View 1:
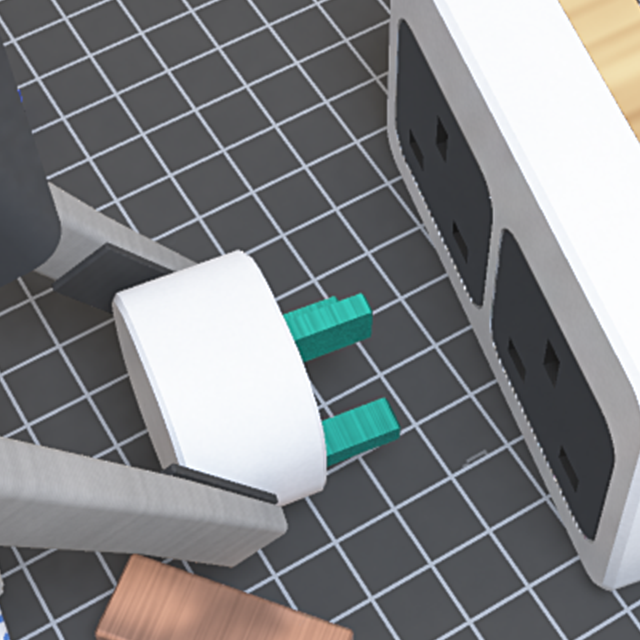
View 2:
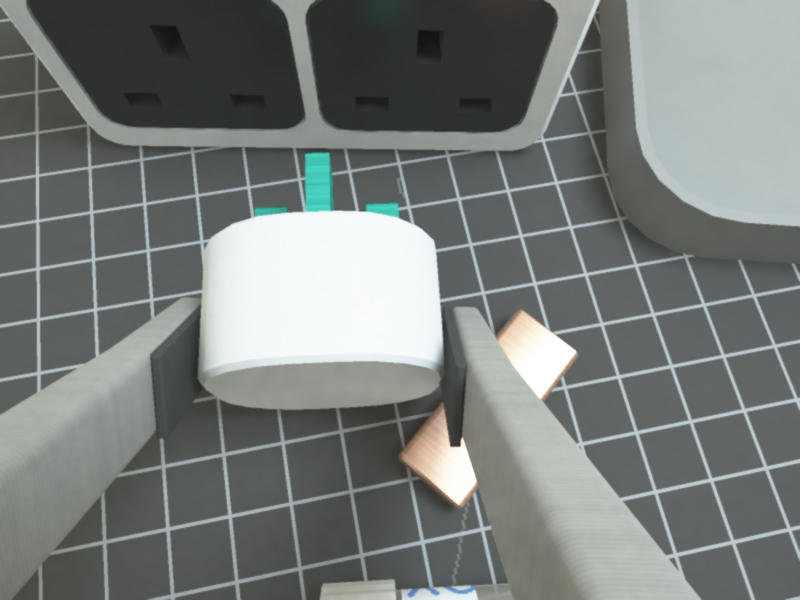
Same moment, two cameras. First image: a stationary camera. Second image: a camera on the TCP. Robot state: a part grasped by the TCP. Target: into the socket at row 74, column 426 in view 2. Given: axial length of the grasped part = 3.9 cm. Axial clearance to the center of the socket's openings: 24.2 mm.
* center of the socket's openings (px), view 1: x=547, y=386
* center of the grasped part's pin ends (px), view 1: x=368, y=337
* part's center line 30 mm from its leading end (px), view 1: x=202, y=399
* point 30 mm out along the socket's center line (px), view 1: x=377, y=441
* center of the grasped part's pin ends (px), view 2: x=323, y=184
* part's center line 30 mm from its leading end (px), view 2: x=326, y=339
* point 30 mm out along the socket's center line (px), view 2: x=429, y=209
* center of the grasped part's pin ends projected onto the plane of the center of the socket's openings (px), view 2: x=328, y=78
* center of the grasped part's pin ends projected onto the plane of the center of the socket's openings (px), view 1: x=500, y=296
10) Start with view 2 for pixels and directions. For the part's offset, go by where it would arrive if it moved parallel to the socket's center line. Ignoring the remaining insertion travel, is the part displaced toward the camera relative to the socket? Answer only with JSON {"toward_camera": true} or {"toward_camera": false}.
{"toward_camera": false}
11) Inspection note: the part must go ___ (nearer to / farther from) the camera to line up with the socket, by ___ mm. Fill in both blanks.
Nearer to, 2.1 mm
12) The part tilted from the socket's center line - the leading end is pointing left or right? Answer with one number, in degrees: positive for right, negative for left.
-3
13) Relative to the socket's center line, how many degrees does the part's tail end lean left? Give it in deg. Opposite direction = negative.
-3
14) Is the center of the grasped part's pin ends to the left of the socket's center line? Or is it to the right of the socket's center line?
left
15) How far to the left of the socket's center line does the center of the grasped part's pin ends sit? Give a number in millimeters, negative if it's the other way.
19.7
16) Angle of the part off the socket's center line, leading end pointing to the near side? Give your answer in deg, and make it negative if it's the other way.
0
